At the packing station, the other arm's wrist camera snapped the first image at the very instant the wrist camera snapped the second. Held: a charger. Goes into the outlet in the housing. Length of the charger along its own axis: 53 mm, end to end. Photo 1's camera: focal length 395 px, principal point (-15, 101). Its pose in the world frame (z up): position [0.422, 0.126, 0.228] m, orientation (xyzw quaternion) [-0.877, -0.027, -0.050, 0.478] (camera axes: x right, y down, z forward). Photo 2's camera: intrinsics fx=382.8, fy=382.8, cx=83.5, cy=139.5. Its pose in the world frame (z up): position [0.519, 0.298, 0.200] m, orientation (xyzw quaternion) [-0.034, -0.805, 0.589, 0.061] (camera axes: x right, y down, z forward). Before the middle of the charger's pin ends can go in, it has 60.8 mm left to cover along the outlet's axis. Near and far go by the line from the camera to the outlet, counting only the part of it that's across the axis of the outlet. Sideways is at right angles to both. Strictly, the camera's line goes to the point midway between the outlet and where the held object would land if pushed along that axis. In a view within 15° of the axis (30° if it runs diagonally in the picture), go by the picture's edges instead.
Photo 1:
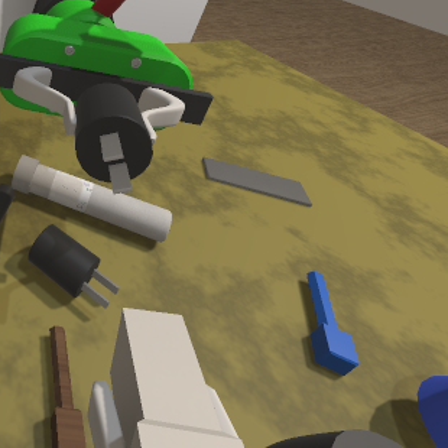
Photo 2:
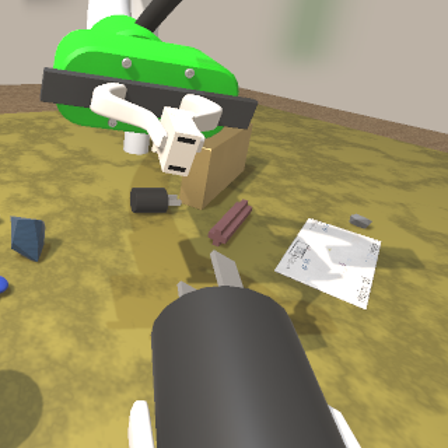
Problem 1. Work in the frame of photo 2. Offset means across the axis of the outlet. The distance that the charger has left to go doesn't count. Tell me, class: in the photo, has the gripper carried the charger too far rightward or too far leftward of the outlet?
It has carried it too far leftward.
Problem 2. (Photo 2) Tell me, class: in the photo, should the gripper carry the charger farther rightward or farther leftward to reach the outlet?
It should carry it farther rightward.
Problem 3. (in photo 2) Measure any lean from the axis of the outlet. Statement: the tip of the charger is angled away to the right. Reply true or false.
true
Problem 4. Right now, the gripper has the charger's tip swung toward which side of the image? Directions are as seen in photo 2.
Right
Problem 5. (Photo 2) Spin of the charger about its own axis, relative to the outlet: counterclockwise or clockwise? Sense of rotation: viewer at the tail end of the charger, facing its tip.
clockwise
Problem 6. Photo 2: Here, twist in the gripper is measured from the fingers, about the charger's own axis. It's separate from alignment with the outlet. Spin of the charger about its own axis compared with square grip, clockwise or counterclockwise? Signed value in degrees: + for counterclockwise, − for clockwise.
-30
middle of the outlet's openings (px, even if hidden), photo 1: (143, 345)
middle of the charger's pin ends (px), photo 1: (118, 175)
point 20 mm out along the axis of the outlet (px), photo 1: (125, 264)
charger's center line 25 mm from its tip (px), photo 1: (111, 140)
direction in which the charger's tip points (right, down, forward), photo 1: [-0.20, 0.36, -0.91]
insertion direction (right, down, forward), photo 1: [-0.15, 0.39, -0.91]
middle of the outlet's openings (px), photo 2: (181, 154)
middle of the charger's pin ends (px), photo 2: (204, 272)
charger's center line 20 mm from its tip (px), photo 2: (222, 346)
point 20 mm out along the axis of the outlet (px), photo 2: (192, 182)
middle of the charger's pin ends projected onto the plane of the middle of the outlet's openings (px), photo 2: (168, 156)
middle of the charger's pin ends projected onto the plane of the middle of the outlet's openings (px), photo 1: (168, 355)
